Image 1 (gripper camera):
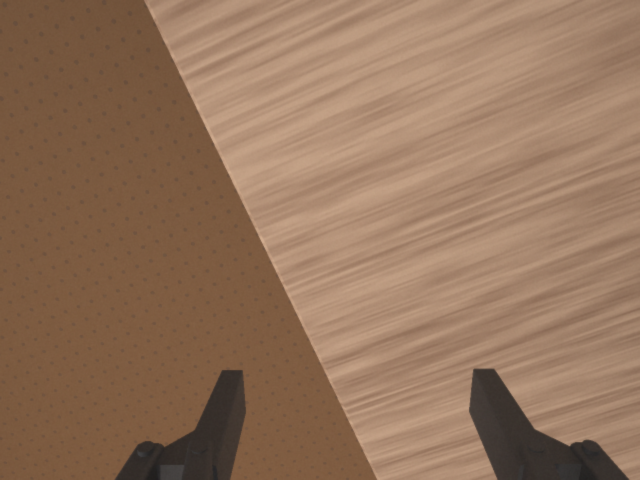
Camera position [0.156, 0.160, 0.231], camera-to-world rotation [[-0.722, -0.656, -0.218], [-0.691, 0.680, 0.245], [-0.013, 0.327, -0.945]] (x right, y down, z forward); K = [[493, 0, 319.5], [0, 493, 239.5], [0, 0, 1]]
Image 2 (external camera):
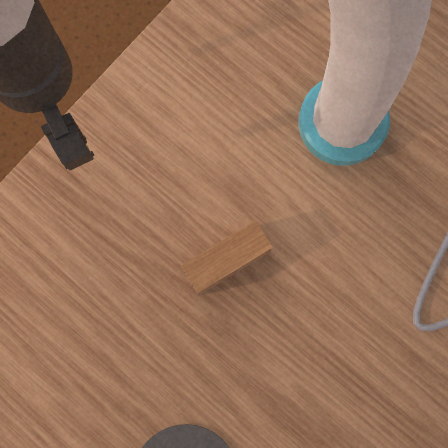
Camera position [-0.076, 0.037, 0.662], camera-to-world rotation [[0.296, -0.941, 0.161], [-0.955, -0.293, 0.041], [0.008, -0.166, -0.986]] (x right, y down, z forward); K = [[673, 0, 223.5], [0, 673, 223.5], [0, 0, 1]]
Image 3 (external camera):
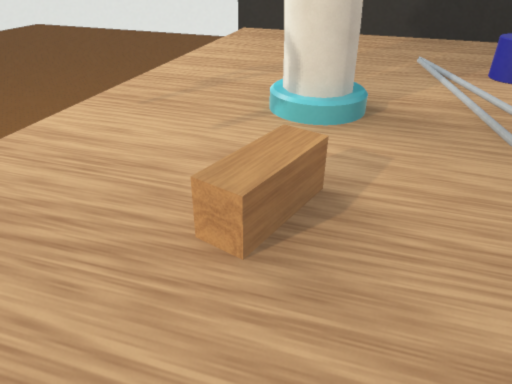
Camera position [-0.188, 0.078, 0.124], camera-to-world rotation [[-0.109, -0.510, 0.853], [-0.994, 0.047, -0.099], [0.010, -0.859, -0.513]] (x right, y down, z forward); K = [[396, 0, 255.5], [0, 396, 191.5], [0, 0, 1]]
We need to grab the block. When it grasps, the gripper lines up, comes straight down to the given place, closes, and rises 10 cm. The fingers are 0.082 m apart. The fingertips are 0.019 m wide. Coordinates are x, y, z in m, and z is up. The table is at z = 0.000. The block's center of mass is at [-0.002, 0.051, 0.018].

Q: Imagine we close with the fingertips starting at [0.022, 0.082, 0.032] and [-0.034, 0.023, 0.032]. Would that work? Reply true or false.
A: true
